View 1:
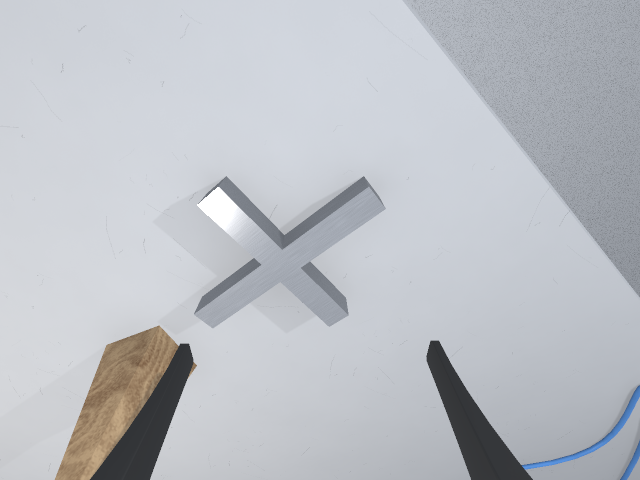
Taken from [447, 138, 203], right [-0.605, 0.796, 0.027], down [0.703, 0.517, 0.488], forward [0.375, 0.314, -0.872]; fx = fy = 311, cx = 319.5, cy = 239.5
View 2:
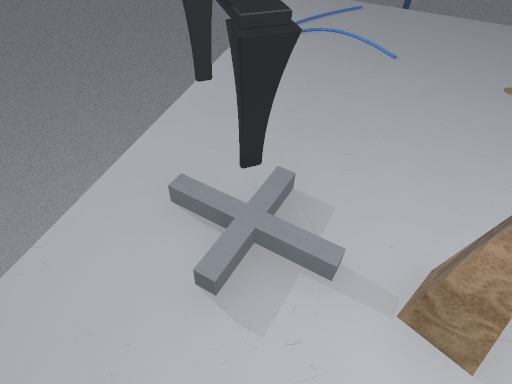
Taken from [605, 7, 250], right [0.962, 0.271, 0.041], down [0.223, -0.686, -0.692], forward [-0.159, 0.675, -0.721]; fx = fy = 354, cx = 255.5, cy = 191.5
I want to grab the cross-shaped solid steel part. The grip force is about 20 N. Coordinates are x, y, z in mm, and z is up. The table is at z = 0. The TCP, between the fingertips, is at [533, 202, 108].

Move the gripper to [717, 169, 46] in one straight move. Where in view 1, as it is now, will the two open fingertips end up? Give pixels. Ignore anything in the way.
[75, 403] and [206, 401]

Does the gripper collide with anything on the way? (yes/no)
yes

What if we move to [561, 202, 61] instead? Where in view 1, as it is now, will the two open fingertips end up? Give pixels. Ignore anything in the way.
[197, 314] and [369, 312]

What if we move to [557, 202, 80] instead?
[189, 334] and [379, 332]

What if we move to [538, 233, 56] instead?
[263, 307] and [429, 305]

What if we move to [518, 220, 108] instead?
[246, 348] and [482, 345]
